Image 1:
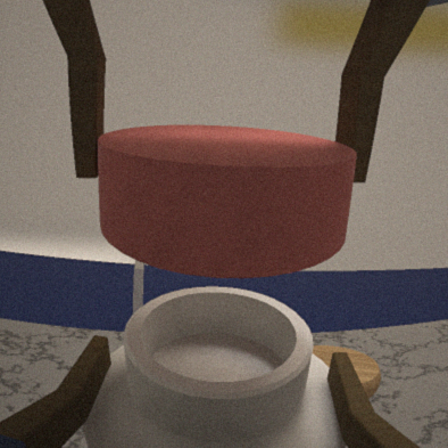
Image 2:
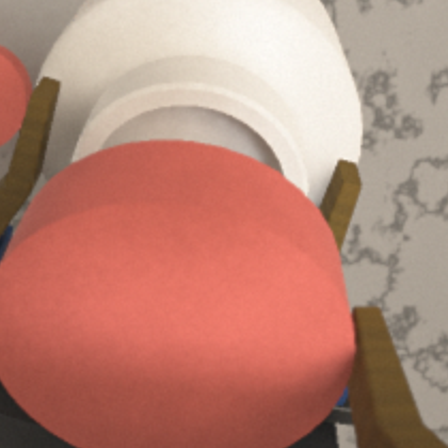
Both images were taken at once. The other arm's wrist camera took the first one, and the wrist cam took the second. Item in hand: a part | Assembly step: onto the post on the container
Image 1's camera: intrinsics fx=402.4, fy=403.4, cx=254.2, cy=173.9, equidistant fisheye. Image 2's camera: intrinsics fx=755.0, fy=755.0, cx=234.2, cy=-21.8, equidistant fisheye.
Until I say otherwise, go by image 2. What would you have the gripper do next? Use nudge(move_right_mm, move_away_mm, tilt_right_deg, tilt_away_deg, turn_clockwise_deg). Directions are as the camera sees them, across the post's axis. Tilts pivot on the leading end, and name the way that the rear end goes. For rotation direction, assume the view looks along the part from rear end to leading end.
nudge(0.0, 0.0, 0, 0, 0)
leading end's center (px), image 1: (223, 222)
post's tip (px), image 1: (218, 330)
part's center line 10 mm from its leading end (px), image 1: (225, 175)
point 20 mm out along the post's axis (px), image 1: (221, 253)
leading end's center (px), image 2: (175, 283)
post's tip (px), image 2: (187, 194)
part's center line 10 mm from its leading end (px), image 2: (170, 324)
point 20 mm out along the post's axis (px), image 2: (179, 256)
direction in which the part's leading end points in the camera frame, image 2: [0.01, -0.25, 0.97]
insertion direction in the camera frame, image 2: [0.01, -0.25, 0.97]
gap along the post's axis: 27 mm
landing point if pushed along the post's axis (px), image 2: (187, 194)
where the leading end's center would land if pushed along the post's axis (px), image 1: (218, 330)

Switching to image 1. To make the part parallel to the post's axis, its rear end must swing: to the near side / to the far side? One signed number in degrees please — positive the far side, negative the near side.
0
